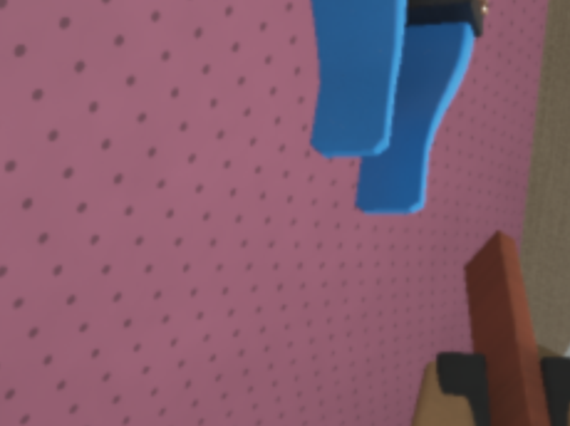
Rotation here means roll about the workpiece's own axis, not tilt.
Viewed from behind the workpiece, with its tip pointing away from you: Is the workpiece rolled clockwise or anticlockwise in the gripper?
clockwise

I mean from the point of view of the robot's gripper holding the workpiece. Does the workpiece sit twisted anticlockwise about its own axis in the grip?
no
